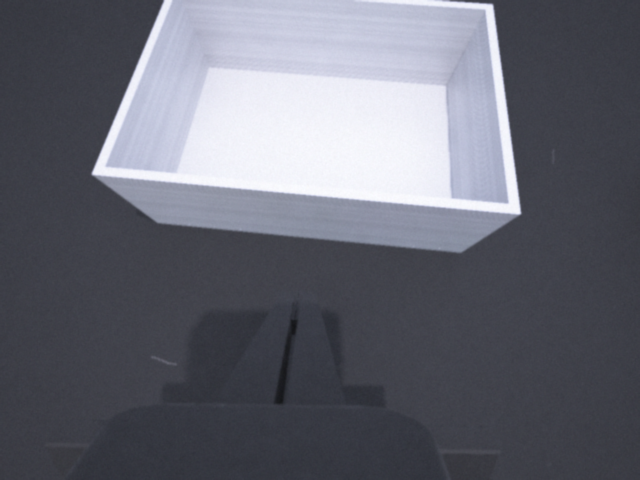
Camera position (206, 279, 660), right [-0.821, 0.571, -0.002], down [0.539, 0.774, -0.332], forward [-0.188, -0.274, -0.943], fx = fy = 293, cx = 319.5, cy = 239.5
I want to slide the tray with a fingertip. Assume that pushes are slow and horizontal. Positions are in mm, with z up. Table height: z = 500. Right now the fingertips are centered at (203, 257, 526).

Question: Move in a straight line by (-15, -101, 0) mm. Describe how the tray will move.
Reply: It slides, and turns clockwise by about 25° (seen from above).
